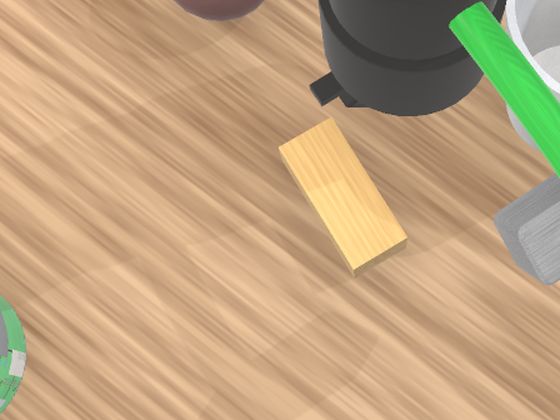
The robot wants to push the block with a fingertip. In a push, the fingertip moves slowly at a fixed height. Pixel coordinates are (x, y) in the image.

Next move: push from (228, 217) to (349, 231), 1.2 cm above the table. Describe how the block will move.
It slides, and turns counterclockwise by about 20° (seen from above).
